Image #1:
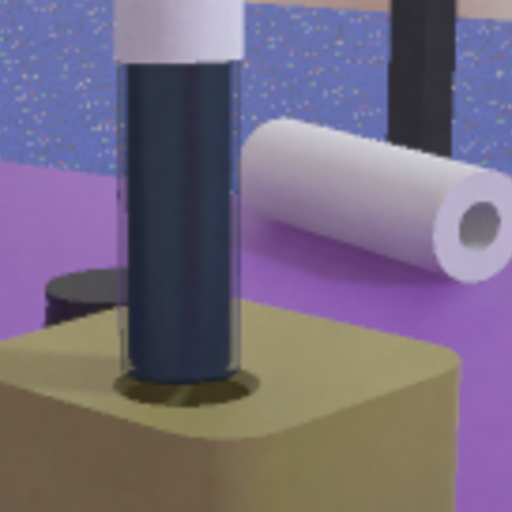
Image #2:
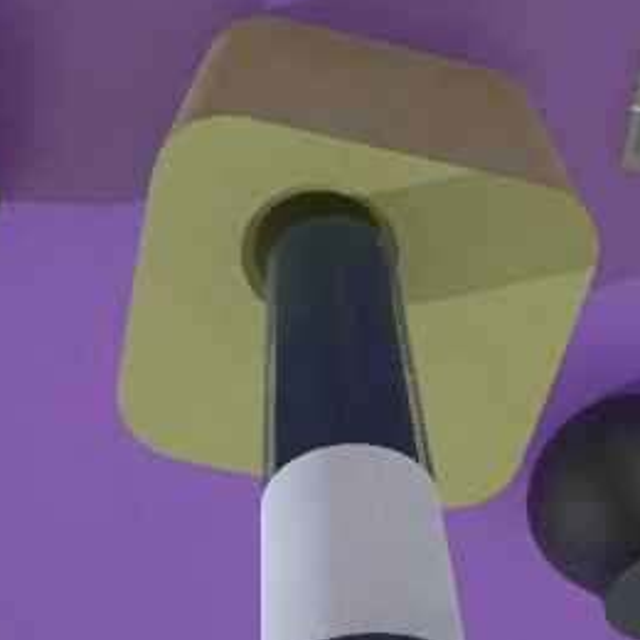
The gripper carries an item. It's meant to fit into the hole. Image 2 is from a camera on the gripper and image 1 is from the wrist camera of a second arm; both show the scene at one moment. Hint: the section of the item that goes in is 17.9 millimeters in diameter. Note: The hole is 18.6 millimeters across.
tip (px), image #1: (180, 374)
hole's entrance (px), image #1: (186, 384)
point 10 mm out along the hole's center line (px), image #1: (185, 318)
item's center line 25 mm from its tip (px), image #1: (179, 205)
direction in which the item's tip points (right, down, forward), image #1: [0.03, 0.96, 0.28]
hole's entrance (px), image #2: (319, 256)
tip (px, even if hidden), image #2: (332, 267)
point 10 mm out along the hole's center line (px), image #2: (317, 291)
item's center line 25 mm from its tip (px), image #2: (340, 381)
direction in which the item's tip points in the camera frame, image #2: [-0.11, -0.43, 0.89]
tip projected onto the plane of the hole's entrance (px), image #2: (332, 263)
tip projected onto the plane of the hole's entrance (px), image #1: (180, 380)

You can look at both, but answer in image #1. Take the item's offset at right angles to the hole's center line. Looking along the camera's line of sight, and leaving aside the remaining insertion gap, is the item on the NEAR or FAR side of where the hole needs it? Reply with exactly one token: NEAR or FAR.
FAR

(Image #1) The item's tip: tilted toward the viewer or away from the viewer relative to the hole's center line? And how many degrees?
toward, 6°

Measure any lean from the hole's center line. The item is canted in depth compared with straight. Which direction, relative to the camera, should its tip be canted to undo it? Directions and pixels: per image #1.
Away from the camera

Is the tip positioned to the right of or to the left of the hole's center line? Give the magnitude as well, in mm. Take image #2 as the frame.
right, 1.8 mm

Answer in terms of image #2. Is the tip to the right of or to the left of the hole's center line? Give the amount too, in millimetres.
right, 1.8 mm
